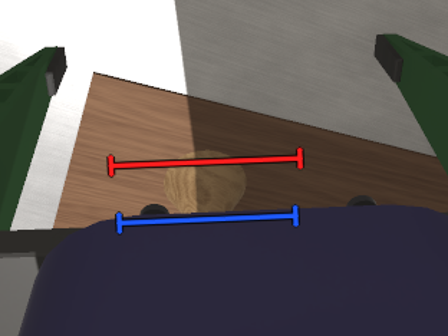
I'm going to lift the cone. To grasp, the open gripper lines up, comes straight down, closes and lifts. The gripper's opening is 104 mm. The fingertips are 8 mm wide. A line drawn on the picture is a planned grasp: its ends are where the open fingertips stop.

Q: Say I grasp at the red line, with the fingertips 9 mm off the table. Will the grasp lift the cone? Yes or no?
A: No
